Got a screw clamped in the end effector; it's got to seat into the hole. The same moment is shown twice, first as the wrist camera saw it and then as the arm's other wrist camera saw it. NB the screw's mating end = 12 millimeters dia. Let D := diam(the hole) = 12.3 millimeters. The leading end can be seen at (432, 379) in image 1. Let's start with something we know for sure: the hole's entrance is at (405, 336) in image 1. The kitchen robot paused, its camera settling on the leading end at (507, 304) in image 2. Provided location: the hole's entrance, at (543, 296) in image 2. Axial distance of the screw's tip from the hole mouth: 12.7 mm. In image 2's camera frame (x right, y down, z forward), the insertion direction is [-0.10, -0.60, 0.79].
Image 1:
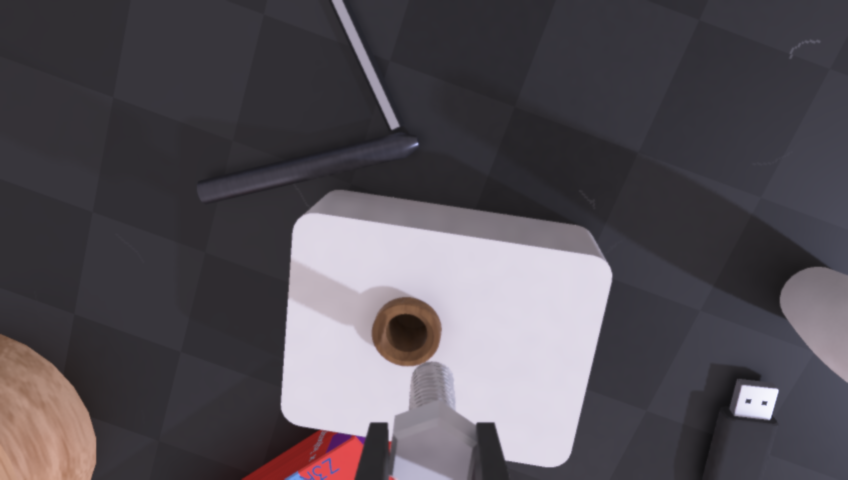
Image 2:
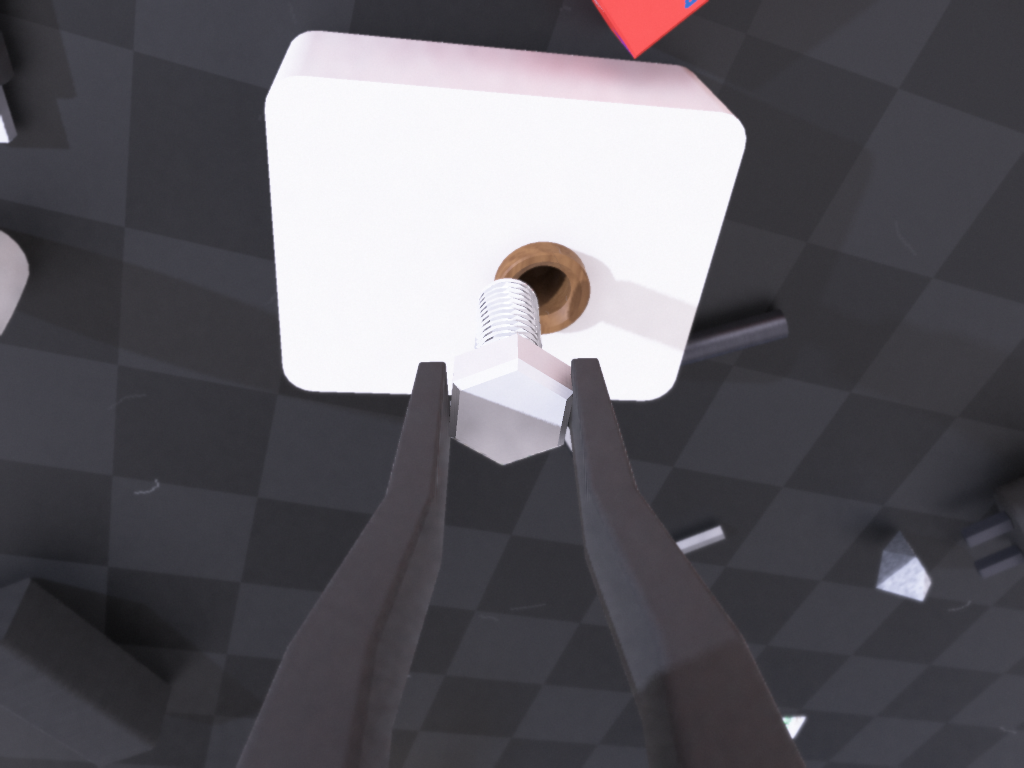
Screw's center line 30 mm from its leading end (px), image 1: (432, 448)
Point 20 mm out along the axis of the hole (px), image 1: (396, 369)
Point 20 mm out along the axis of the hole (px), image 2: (557, 350)
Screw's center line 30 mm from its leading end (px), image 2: (509, 399)
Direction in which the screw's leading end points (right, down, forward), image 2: [-0.02, -0.59, 0.80]
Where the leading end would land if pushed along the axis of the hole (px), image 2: (501, 271)
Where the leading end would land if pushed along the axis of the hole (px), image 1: (435, 357)
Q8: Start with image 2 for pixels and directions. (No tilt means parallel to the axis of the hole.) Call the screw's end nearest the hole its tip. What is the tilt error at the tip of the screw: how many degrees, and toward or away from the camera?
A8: 2° away from the camera
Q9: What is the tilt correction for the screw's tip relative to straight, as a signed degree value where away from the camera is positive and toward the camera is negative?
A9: -2°
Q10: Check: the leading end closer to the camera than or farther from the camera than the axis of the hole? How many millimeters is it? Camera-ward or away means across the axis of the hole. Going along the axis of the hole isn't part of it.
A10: Closer, 8 mm
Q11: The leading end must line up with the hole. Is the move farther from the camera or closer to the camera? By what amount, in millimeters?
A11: Farther, 8 mm
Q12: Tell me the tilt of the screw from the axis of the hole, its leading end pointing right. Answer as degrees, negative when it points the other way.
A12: +5
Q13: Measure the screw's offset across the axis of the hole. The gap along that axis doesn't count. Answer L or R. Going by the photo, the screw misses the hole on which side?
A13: L
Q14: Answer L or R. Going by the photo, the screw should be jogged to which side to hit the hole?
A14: R
